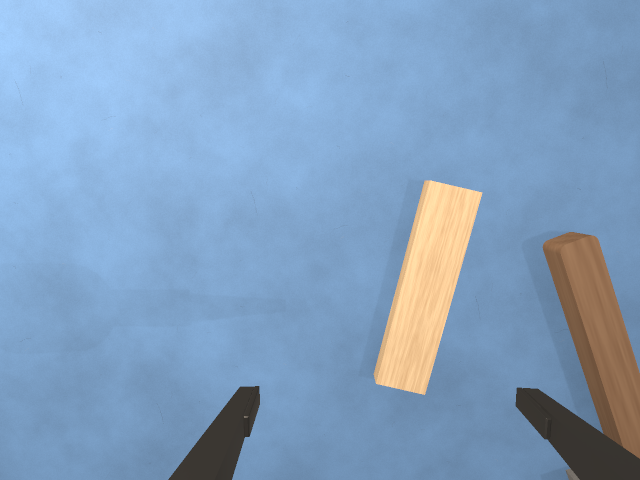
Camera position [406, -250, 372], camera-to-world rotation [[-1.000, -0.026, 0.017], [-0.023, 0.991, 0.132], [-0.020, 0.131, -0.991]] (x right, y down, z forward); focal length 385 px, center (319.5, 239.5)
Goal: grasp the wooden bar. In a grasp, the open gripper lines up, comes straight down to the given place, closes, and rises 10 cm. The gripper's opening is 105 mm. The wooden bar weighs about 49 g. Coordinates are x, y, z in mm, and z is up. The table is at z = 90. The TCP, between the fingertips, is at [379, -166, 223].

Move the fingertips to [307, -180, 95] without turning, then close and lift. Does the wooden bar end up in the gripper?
Yes.

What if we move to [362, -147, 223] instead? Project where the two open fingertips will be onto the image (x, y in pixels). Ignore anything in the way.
[299, 439] and [552, 441]

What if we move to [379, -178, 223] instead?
[260, 368] and [518, 369]

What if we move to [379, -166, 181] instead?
[273, 352] and [476, 353]

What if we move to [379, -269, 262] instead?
[236, 120] and [619, 117]

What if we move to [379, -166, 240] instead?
[251, 419] and [538, 421]

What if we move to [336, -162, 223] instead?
[362, 406] and [619, 407]

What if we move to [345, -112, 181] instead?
[336, 449] and [533, 451]
